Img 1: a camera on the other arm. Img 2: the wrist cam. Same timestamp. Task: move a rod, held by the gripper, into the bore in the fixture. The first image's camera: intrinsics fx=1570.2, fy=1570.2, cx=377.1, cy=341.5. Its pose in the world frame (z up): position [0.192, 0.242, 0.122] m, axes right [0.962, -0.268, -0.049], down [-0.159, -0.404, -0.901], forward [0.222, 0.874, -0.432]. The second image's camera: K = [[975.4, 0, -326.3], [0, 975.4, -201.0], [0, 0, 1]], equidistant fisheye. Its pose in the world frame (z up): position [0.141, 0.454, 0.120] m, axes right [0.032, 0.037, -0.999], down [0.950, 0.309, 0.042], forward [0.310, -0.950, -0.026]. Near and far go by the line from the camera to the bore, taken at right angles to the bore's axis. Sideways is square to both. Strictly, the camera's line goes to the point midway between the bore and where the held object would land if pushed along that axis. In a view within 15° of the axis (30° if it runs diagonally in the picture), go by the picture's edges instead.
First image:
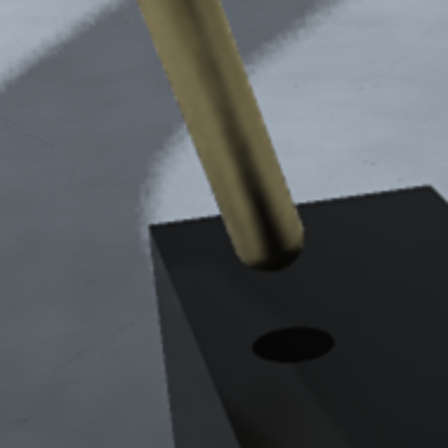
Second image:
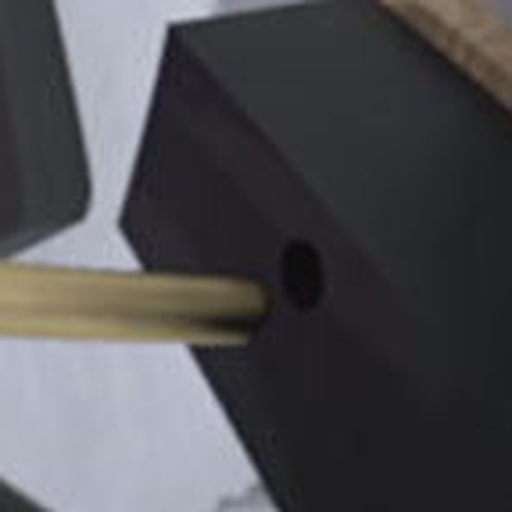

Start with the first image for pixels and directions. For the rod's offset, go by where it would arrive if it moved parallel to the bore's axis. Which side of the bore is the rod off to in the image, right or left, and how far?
Left, 1 mm
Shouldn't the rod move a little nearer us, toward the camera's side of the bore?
Yes
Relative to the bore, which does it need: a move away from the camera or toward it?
toward
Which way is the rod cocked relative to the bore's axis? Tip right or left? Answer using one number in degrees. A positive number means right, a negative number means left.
14
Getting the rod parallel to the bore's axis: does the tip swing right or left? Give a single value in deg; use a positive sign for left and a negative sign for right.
14
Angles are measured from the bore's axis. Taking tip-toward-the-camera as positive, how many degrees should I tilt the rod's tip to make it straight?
7 degrees
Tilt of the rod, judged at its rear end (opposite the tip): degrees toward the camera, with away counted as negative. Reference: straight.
7°
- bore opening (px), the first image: x=293, y=344
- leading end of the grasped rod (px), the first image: x=279, y=266
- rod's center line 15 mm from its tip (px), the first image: x=233, y=145
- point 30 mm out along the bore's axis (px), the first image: x=271, y=73
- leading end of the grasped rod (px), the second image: x=261, y=309
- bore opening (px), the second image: x=302, y=274
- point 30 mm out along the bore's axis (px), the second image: x=72, y=332
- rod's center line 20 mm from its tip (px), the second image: x=115, y=306
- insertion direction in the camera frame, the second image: [1.00, -0.04, 0.03]
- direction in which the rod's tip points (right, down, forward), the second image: [0.97, 0.23, 0.03]
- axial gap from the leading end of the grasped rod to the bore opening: 8 mm
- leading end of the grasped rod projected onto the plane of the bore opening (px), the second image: x=316, y=292
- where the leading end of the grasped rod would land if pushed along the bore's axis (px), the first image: x=284, y=332
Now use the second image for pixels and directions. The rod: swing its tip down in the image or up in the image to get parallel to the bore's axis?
up
